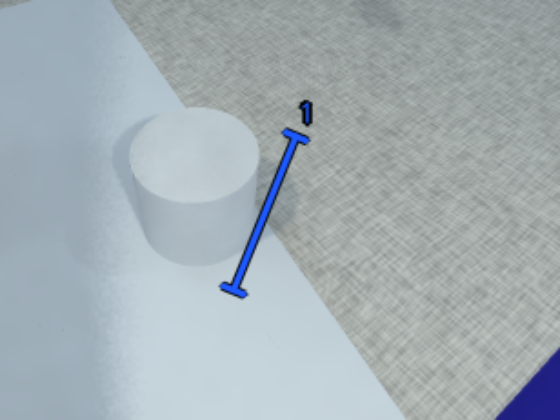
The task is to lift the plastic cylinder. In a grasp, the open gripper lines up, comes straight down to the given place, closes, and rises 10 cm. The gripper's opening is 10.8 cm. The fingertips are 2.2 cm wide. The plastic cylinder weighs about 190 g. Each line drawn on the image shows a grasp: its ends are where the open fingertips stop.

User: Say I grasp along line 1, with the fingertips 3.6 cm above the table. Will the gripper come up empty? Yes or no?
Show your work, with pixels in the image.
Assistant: Open fingertips: (233, 290) and (295, 136)
Way in: clear.
The fingers overlap it by 2.3 cm from their tips.
They meet a corner or a slope.
That's too steep for friction to hold.
Answer: Yes
